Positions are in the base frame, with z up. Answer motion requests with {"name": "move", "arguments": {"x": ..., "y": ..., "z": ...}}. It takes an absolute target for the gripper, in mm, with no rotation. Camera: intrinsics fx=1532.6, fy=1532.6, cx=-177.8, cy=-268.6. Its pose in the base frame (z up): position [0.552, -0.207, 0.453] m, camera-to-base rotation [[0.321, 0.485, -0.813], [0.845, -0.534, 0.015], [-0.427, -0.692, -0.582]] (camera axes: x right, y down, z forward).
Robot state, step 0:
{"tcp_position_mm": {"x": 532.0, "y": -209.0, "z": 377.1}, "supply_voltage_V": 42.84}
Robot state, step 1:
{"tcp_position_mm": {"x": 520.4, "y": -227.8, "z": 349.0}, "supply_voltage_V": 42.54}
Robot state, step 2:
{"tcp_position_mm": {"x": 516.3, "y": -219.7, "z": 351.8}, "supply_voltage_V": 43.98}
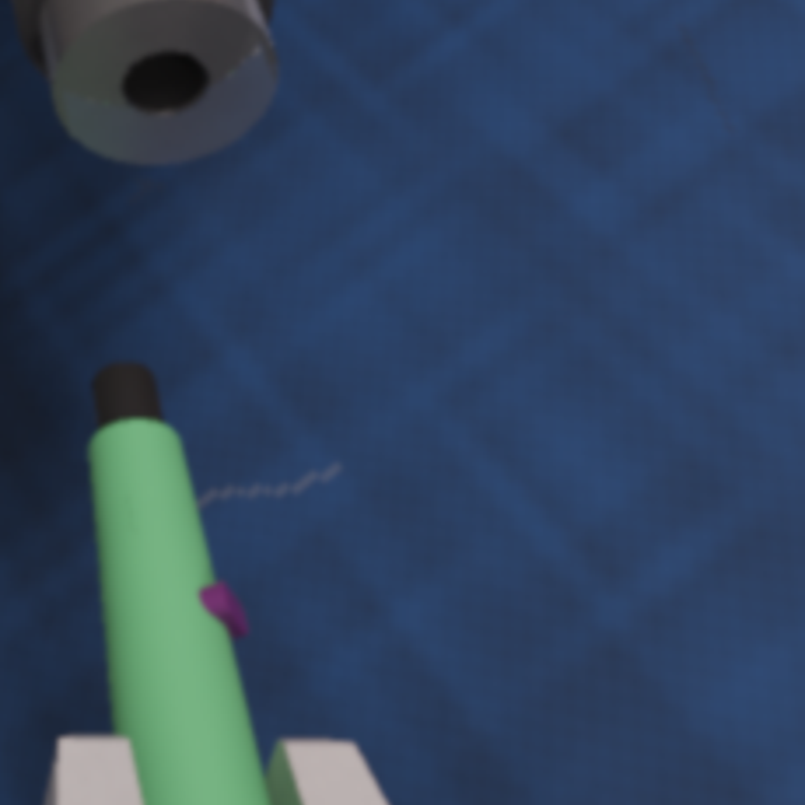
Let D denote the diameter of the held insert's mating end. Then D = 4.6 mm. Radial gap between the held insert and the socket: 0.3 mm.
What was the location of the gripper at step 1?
{"x": 520.4, "y": -227.8, "z": 349.0}

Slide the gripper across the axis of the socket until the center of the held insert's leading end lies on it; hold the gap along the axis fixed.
{"name": "move", "arguments": {"x": 516.2, "y": -207.2, "z": 376.2}}

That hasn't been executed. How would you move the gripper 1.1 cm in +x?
{"name": "move", "arguments": {"x": 527.3, "y": -219.7, "z": 351.8}}
